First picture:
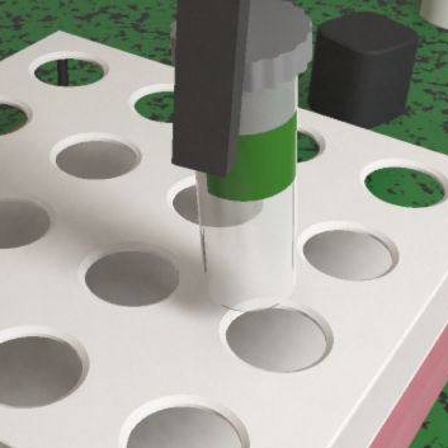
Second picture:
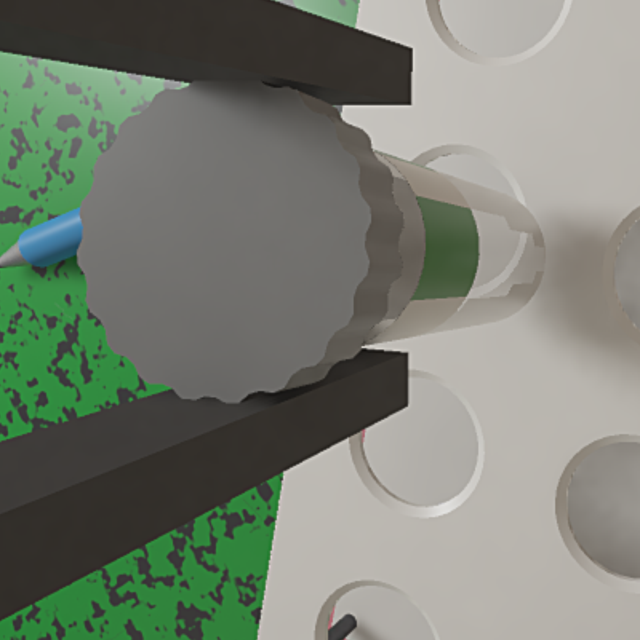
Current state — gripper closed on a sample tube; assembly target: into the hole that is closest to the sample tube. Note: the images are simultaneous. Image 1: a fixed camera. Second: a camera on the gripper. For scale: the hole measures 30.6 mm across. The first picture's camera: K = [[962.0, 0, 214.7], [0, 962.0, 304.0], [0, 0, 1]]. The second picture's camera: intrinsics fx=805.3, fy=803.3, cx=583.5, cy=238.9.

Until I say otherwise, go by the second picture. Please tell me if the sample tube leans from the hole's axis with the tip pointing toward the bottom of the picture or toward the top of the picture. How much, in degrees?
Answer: 5° down
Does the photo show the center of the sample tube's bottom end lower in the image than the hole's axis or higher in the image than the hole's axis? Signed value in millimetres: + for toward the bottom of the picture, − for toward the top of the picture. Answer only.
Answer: +8.0
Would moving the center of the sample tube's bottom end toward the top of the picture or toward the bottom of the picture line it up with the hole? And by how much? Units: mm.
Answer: 8.0 mm up
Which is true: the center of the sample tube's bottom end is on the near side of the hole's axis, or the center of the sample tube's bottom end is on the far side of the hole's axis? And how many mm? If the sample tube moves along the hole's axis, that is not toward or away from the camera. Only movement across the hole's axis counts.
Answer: 10.4 mm to the near side
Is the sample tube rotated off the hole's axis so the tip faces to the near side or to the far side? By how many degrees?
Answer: 5° to the far side
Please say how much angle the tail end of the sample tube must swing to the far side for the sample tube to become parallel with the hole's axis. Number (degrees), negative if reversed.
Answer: +5
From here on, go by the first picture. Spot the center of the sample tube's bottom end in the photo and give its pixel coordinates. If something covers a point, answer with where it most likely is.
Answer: [249, 282]
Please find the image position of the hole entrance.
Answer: [276, 333]
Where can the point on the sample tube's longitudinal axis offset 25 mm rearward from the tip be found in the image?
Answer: [247, 217]
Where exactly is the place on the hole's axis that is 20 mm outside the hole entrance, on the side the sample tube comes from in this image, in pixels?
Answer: [283, 281]
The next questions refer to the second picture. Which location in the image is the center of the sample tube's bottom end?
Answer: [481, 256]
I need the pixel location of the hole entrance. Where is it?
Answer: [454, 222]
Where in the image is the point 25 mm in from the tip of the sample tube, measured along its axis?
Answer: [435, 252]
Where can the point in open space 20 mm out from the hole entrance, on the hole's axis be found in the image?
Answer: [410, 226]
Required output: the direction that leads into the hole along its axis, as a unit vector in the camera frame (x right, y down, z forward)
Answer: [0.28, -0.06, 0.96]
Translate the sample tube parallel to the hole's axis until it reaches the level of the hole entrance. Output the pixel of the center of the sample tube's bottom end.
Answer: [502, 252]
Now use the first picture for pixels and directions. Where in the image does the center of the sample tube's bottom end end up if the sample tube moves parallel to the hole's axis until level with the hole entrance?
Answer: [246, 311]
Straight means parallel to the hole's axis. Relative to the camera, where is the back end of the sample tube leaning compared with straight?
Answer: Toward the camera
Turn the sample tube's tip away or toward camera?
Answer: toward
